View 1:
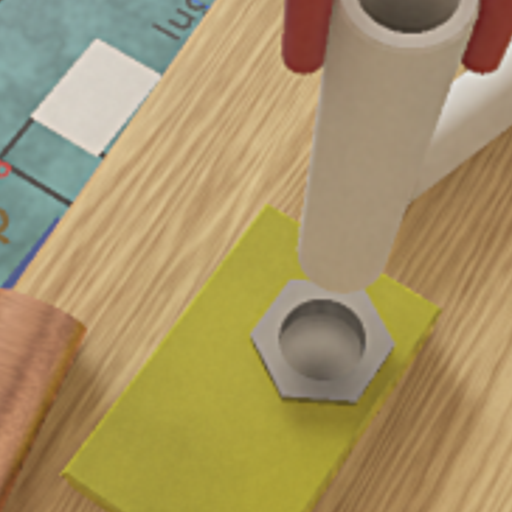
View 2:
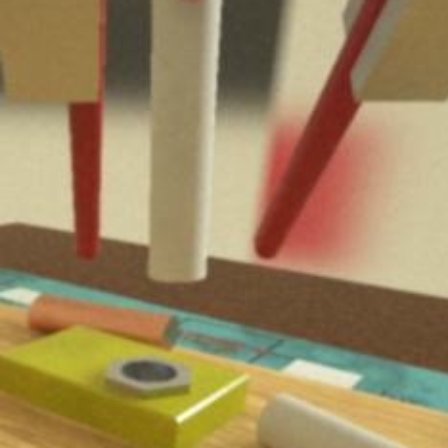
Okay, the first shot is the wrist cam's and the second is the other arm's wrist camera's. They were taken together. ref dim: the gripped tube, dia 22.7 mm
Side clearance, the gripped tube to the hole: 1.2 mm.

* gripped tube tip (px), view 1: [342, 251]
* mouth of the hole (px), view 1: [322, 339]
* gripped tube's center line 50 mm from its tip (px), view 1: [364, 163]
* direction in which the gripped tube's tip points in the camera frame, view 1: [0.00, 0.27, 0.96]
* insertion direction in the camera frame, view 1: [0.01, 0.33, 0.94]
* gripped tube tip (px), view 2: [176, 275]
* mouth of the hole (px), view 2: [149, 371]
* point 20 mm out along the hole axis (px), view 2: [152, 327]
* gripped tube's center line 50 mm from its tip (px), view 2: [181, 139]
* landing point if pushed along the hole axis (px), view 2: [167, 374]
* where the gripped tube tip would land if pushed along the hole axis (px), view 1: [329, 313]
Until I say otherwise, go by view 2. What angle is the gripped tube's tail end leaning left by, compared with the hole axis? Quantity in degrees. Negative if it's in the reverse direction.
+3
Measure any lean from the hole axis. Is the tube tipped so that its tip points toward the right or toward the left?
Its tip points toward the right.
